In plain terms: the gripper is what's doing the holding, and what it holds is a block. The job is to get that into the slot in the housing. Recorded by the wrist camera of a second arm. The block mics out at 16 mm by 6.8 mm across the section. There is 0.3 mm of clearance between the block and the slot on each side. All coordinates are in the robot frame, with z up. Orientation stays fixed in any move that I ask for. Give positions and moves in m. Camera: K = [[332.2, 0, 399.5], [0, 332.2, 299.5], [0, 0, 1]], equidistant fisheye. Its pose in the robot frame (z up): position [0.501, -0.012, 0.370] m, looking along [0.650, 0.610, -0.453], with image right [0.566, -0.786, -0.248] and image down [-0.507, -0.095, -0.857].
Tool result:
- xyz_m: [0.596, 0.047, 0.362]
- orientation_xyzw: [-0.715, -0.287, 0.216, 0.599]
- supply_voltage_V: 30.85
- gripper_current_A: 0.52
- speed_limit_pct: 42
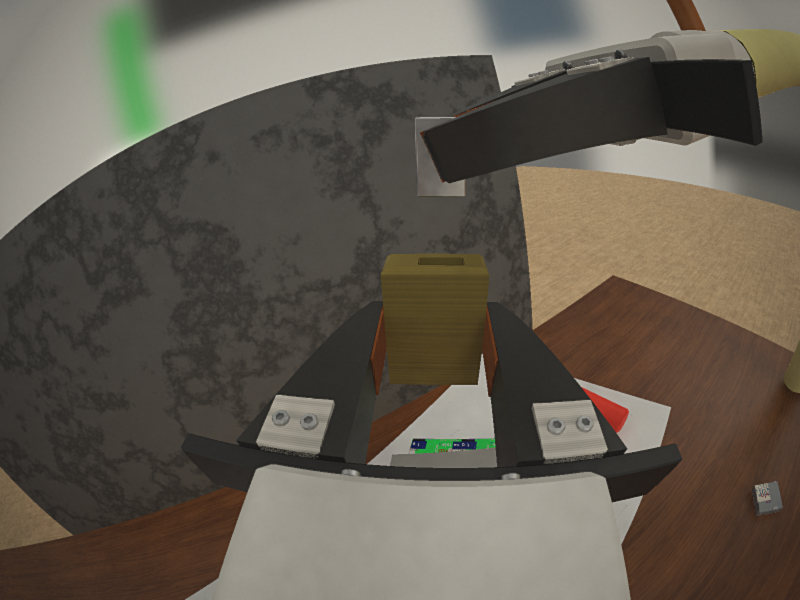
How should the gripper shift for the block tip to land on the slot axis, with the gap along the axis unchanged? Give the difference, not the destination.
[0.000, 0.000, 0.000]
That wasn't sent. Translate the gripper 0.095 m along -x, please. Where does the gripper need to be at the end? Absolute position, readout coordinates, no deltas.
[0.501, 0.047, 0.362]
